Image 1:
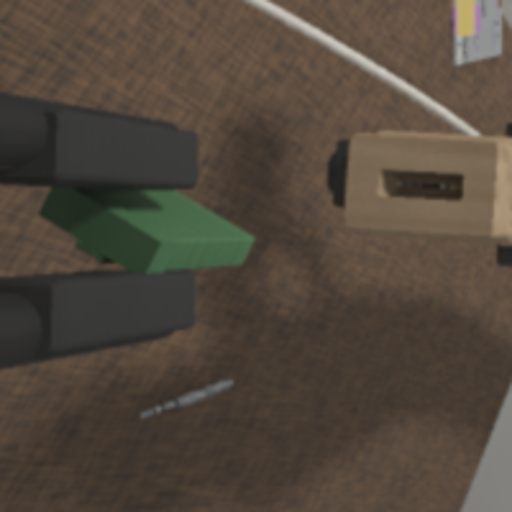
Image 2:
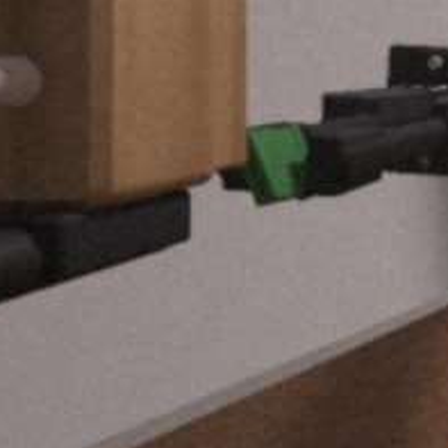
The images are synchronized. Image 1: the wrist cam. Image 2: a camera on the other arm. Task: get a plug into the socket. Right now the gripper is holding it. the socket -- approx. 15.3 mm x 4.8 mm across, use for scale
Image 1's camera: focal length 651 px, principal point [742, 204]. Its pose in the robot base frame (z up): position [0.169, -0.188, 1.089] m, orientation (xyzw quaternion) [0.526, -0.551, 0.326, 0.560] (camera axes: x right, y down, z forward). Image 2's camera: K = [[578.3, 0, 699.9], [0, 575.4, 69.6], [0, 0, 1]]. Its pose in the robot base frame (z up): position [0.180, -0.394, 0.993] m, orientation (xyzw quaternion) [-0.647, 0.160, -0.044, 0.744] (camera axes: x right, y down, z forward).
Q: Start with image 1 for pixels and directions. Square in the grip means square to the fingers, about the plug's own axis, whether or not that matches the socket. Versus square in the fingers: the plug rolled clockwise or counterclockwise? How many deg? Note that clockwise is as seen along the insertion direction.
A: Clockwise, 28 degrees
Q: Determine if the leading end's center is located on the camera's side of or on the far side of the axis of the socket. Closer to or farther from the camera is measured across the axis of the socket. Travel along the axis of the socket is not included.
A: Far side
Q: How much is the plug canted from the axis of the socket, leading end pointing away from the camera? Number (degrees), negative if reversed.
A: -3
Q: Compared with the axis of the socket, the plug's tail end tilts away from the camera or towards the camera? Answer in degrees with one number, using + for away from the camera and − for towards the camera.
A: +3
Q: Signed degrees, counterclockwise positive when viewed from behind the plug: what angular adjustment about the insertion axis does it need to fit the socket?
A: +24
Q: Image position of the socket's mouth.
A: [420, 185]
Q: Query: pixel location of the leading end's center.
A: [207, 227]
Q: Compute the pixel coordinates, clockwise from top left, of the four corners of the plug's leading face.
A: [173, 188], [257, 238], [242, 266], [159, 216]
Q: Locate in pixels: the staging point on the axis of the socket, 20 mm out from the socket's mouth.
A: [344, 176]
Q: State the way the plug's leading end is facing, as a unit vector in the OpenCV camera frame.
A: [0.11, 0.02, 0.99]
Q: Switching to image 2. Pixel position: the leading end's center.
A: [252, 168]
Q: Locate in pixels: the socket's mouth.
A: [194, 80]
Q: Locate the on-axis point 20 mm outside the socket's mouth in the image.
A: [285, 79]
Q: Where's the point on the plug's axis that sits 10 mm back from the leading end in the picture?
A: [288, 163]
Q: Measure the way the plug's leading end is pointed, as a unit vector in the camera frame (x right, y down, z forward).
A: [0.01, -0.07, -1.00]
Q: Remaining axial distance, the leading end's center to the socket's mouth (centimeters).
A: 2.3 cm
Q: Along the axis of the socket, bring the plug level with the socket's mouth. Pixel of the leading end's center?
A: [141, 191]
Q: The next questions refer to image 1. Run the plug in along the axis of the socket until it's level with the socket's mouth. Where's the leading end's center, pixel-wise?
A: [320, 226]
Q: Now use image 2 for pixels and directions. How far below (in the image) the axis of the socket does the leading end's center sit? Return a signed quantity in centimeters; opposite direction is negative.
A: +1.7
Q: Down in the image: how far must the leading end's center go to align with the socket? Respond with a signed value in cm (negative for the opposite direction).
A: -1.7
